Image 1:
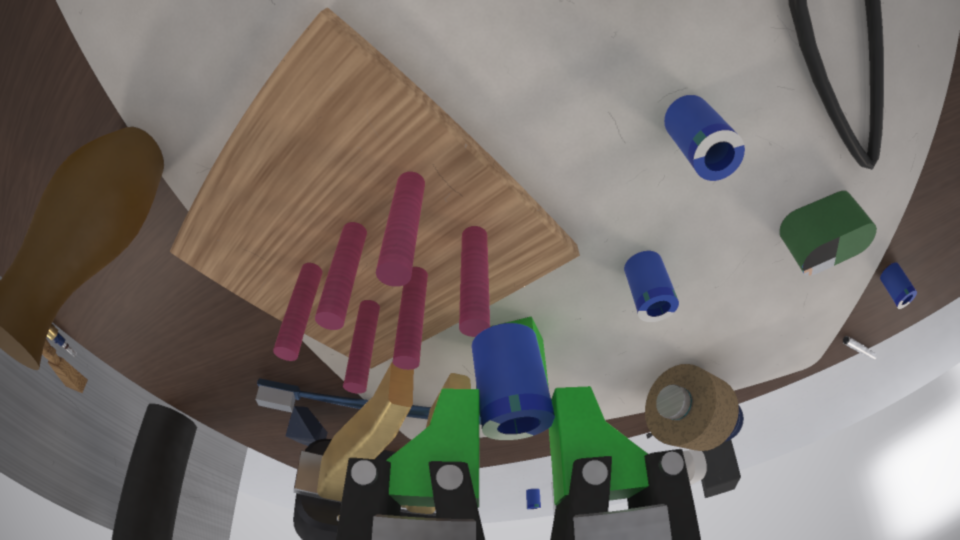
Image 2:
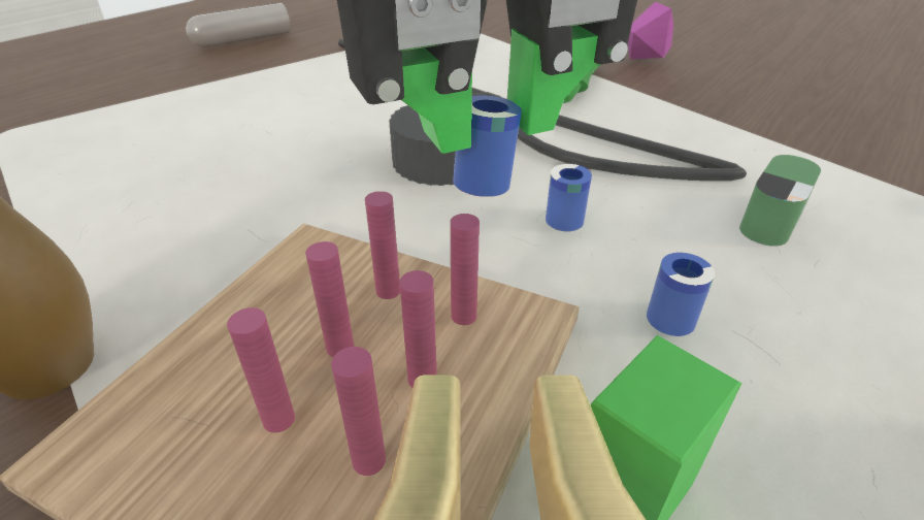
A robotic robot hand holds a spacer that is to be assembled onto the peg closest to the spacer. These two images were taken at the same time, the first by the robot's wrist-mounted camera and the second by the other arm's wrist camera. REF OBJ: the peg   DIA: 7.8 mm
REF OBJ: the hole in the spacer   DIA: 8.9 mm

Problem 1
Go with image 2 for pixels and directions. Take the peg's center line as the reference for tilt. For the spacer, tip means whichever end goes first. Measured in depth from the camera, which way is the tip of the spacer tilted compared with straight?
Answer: Toward the camera
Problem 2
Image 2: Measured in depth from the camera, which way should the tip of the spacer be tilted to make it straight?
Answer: Away from the camera
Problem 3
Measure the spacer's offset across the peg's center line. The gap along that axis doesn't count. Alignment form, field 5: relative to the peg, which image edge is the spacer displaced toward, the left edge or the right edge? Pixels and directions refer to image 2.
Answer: Right edge
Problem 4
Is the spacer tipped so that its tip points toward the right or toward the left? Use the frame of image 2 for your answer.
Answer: Its tip points toward the left.
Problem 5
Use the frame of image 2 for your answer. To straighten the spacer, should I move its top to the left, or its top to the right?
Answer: Top to the left
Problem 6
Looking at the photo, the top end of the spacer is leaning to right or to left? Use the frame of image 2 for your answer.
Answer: right
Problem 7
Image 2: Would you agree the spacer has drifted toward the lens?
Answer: No
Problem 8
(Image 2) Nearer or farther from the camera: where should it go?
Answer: nearer
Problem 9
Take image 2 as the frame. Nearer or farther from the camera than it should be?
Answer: farther
